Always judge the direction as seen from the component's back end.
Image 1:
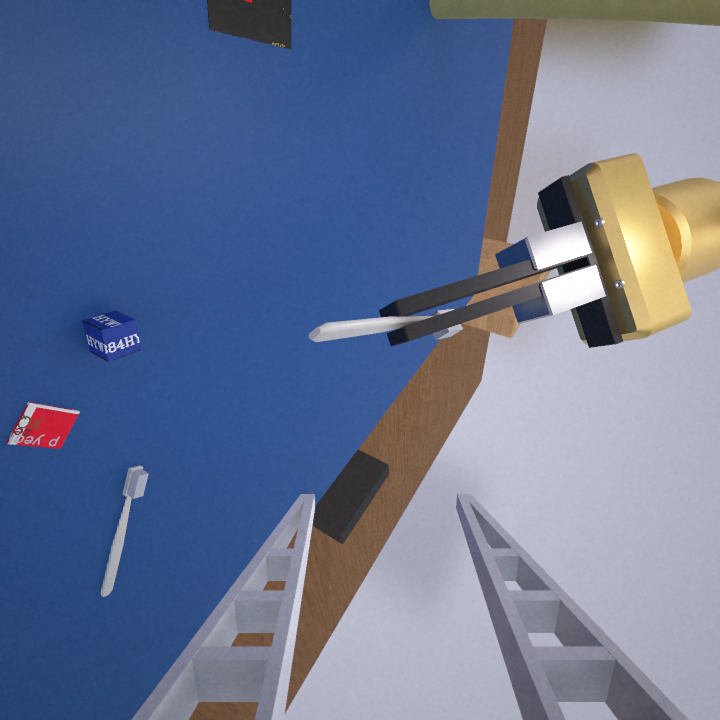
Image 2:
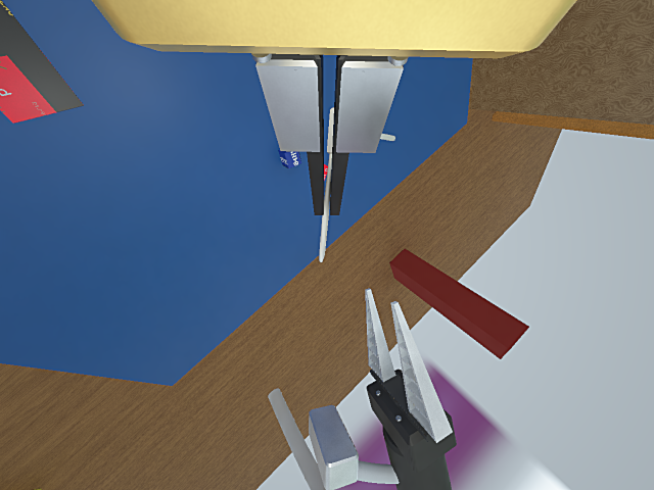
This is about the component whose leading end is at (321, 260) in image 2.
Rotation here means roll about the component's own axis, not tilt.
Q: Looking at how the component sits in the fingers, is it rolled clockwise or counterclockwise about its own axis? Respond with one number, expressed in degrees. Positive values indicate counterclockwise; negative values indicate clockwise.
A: -13

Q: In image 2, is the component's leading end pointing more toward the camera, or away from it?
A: Away

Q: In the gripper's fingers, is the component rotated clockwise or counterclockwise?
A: Clockwise

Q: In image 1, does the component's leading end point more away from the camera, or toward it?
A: Toward
